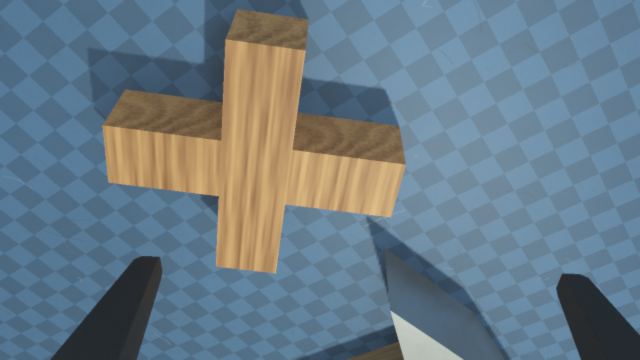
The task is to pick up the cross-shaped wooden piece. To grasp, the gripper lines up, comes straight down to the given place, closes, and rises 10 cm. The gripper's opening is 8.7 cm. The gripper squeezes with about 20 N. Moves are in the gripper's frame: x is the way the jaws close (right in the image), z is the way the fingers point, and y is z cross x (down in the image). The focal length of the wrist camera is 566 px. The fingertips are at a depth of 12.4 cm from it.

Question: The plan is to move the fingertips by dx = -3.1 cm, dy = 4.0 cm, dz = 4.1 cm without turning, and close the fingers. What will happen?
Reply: The fingers miss it, and close on air.

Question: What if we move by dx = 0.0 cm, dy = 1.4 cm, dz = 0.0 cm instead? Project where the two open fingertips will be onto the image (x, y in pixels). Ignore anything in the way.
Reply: [169, 307] and [540, 323]

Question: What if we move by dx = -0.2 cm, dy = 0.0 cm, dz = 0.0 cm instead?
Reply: [153, 264] and [550, 281]

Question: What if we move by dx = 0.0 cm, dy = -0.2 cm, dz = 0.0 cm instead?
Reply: [160, 258] and [561, 274]

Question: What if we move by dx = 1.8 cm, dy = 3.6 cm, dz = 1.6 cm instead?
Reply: [256, 317] and [566, 329]

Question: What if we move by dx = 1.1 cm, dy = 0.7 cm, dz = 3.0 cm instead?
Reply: [233, 205] and [556, 219]
